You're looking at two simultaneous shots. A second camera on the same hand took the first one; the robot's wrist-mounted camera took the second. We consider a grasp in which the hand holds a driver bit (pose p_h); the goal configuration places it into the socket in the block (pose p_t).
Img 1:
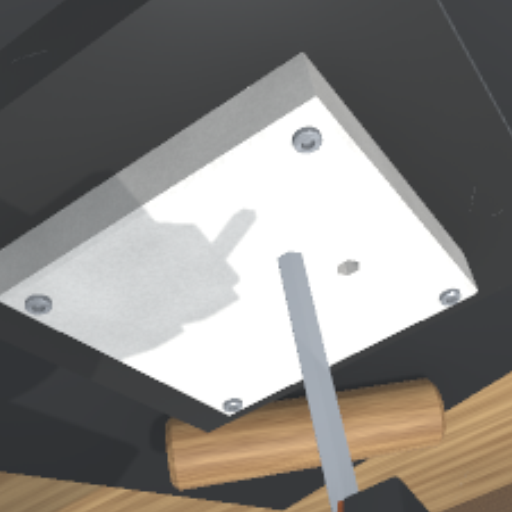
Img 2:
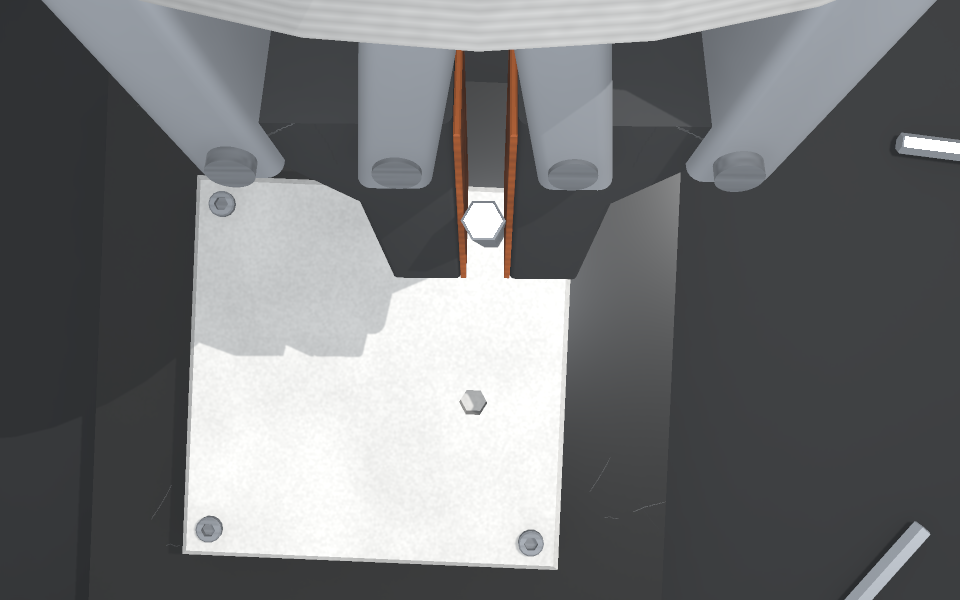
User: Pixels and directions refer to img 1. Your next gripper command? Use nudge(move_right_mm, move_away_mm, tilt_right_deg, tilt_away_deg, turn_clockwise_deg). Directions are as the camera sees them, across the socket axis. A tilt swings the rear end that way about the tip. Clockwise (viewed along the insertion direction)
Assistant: nudge(9.9, 29.8, 0, -2, 2)
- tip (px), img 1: [289, 258]
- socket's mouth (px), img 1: [348, 267]
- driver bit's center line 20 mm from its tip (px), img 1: [314, 364]
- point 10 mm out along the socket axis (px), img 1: [359, 306]
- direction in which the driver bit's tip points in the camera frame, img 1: [-0.21, -0.82, 0.54]
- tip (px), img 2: [491, 235]
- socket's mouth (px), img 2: [473, 402]
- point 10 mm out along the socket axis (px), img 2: [472, 409]
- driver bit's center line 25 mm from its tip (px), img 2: [489, 231]
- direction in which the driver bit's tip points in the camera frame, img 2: [0.02, -0.04, 1.00]
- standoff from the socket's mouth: 17.2 mm
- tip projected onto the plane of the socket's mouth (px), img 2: [491, 240]
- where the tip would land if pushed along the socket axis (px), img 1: [272, 182]
